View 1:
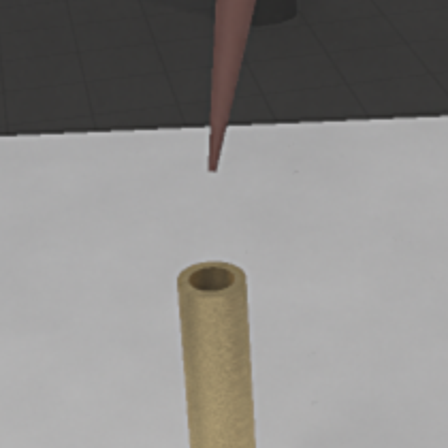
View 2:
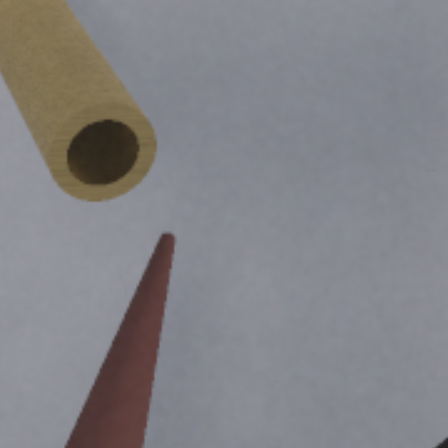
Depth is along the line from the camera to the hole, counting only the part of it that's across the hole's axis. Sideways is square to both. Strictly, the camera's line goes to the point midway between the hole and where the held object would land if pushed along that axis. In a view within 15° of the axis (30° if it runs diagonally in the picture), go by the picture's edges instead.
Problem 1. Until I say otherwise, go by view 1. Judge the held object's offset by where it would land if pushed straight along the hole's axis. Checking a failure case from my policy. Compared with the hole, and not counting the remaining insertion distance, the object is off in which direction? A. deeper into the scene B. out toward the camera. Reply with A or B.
B

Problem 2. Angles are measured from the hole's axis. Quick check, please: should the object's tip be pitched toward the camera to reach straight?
No

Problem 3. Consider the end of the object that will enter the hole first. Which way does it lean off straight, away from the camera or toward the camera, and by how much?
Toward the camera, 29.0°

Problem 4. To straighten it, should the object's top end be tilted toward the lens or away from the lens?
Toward the lens, 29.0 degrees.

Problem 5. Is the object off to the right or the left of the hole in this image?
The right

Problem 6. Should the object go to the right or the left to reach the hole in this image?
The left

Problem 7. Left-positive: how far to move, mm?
1.7 mm

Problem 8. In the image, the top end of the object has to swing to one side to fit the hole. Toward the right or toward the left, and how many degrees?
Toward the left, 11.5°
